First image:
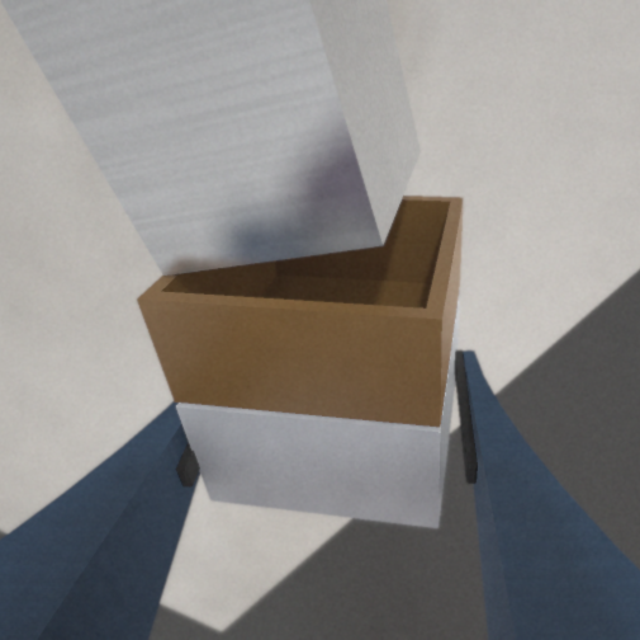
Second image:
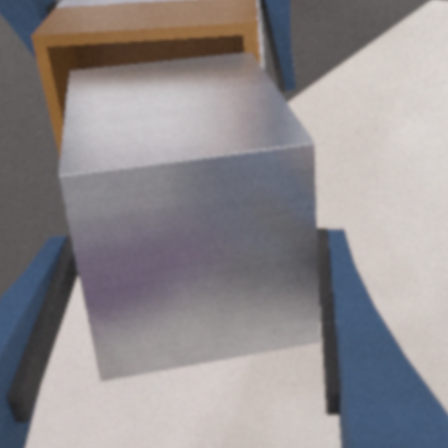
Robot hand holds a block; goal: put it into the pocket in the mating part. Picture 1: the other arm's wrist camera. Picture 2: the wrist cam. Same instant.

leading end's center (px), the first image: (305, 208)
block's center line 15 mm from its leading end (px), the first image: (272, 121)
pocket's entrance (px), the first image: (327, 239)
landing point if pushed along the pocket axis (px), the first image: (309, 236)
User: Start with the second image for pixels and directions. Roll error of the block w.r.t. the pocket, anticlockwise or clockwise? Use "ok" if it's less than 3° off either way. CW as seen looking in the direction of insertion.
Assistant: ok
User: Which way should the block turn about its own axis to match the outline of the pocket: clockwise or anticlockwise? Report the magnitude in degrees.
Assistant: 1° anticlockwise
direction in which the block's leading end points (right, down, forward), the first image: [0.24, 0.79, 0.56]
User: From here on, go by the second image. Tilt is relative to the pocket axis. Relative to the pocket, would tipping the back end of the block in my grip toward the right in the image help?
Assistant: No
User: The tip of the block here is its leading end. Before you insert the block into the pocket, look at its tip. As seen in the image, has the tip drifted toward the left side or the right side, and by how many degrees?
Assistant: The left side, 10 degrees
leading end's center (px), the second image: (172, 144)
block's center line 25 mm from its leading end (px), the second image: (185, 195)
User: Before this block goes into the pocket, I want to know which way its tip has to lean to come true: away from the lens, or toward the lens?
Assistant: Toward the lens
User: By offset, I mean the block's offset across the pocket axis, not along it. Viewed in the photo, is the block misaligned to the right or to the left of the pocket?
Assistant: Right
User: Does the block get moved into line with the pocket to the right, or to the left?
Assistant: left
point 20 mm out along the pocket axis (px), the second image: (145, 174)
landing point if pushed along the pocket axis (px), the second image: (175, 133)
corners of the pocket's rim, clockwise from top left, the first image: (160, 291), (261, 194), (450, 201), (426, 308)
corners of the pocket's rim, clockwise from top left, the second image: (46, 46), (243, 34), (257, 204), (83, 214)
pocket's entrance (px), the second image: (158, 130)
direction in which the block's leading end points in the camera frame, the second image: [-0.22, -0.43, 0.87]
